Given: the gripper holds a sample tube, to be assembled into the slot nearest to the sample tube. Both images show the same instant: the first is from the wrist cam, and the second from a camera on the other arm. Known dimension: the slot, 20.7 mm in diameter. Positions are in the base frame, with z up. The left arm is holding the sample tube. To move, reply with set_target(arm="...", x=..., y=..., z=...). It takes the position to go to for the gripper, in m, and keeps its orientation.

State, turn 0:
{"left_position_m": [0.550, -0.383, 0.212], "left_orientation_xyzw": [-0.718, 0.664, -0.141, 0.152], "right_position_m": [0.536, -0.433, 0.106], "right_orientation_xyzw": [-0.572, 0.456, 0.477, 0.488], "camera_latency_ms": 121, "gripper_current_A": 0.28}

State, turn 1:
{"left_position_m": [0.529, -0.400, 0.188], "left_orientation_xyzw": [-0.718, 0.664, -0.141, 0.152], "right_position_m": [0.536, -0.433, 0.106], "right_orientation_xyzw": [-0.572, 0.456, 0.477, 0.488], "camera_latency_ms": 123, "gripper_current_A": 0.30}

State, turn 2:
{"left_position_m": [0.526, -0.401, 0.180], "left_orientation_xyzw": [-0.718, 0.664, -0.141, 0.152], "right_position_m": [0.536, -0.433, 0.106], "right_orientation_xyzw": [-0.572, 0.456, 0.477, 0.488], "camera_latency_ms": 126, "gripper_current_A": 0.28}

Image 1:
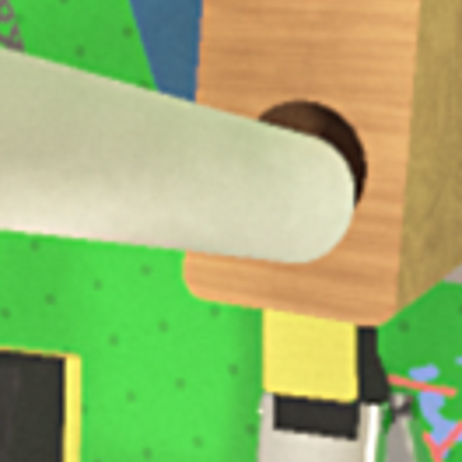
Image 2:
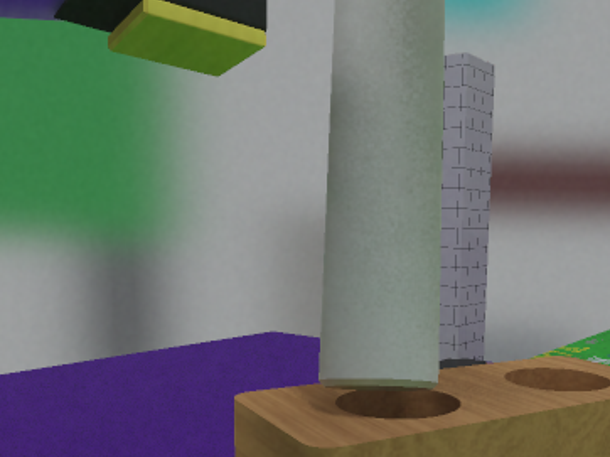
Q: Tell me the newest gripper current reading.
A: 0.28 A

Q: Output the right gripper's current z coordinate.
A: 0.106 m
